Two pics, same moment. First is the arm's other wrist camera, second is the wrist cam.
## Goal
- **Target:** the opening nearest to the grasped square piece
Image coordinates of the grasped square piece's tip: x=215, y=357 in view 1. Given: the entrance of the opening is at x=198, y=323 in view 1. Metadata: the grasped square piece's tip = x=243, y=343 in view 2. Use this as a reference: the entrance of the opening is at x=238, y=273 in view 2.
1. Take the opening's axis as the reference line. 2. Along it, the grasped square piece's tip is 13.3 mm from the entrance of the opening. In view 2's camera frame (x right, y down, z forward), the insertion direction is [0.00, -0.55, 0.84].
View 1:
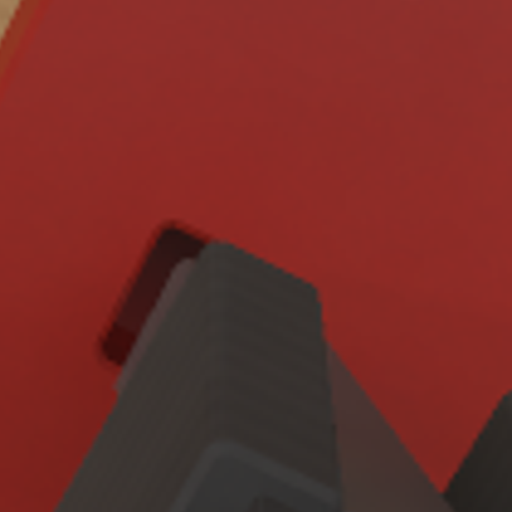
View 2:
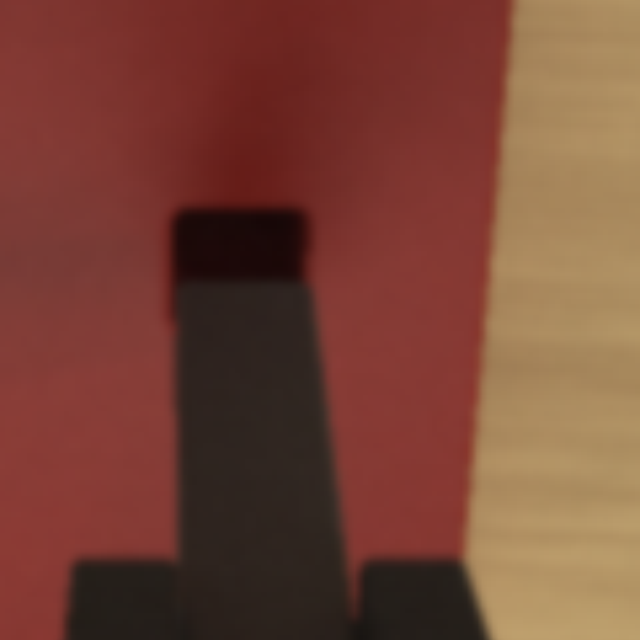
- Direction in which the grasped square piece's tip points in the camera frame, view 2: [0.00, -0.55, 0.84]
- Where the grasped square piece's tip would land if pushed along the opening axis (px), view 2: x=239, y=272
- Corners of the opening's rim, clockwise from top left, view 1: x=166, y=223, x=299, y=289, x=230, y=421, x=97, y=356
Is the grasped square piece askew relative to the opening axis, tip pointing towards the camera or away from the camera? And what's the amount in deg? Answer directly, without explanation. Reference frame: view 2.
0 deg
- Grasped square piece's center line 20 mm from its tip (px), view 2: x=252, y=468
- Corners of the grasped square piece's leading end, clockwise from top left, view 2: x=174, y=281, x=315, y=281, x=310, y=404, x=174, y=404
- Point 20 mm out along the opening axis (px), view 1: x=226, y=376
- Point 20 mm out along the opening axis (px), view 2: x=245, y=383
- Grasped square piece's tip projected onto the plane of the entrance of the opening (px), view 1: x=197, y=322
